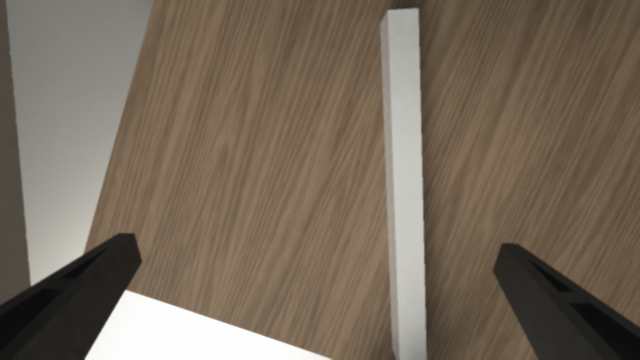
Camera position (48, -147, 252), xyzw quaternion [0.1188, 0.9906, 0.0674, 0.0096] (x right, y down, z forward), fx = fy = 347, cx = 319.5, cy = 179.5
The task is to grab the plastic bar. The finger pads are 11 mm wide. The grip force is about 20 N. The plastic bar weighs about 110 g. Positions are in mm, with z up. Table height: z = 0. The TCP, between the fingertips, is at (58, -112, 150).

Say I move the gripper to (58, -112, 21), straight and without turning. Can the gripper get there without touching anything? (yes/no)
no

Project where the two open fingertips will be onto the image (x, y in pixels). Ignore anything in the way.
(238, 184) and (400, 188)

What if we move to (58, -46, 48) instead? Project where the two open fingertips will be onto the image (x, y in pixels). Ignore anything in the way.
(256, 293) and (432, 298)

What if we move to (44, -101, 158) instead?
(181, 283) and (565, 293)

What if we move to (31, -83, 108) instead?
(268, 264) and (520, 271)

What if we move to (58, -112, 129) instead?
(168, 228) and (467, 236)

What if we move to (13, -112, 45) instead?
(301, 172) and (483, 177)

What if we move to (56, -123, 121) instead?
(174, 193) and (457, 200)

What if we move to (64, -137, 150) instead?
(93, 173) and (462, 183)

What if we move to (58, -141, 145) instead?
(118, 152) and (471, 162)
